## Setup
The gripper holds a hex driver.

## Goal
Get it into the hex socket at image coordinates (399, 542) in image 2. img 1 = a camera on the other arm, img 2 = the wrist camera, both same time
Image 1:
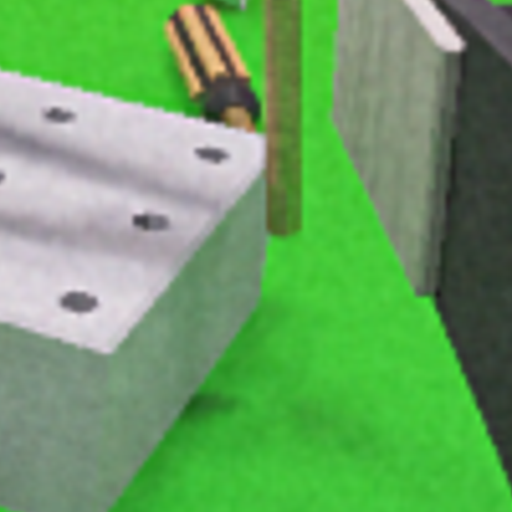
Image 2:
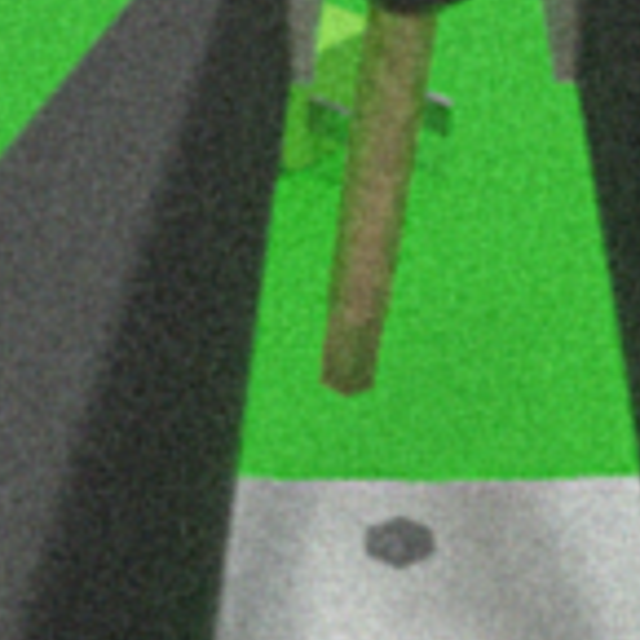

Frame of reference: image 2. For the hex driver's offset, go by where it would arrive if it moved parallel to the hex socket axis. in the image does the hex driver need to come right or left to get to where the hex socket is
right
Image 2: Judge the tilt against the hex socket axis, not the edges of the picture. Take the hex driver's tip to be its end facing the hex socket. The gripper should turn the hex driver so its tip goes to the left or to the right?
So the tip goes to the right.
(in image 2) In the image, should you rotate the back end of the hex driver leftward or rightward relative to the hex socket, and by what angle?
Leftward, 7.5°
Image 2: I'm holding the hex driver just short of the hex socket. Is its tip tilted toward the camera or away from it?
Away from the camera.
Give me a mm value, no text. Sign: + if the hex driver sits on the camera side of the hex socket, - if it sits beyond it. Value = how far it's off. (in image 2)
-21
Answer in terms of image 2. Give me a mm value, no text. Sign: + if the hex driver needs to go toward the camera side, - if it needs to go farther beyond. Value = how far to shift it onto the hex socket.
21
